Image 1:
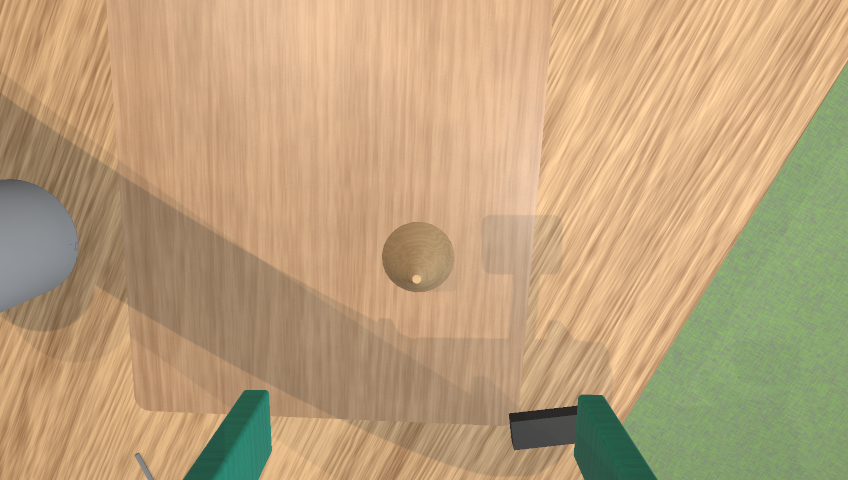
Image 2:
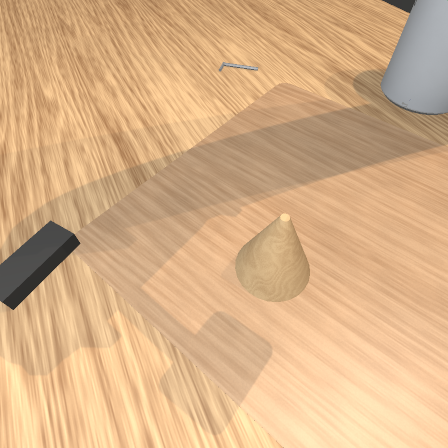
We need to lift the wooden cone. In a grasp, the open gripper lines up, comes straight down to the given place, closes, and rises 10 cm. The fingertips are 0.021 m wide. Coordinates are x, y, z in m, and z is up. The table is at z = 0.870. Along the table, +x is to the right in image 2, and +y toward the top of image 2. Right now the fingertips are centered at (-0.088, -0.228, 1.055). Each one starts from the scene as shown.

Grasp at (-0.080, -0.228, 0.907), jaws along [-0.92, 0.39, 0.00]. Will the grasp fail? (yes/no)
no

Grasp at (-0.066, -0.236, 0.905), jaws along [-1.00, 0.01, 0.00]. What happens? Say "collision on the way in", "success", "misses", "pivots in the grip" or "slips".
success

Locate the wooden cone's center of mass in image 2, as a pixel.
(275, 255)

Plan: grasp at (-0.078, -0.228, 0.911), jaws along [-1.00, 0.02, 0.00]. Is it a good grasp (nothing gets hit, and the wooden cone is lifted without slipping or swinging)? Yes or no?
Yes

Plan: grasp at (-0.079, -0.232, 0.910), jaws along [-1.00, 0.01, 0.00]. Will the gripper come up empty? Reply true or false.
false

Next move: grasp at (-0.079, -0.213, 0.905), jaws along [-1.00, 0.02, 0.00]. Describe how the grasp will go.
It slips out as the fingers close.

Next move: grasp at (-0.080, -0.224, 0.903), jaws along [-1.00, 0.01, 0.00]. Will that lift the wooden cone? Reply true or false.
true

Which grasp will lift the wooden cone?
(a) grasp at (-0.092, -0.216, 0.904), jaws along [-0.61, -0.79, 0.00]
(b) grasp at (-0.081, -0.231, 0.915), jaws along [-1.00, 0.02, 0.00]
(b)
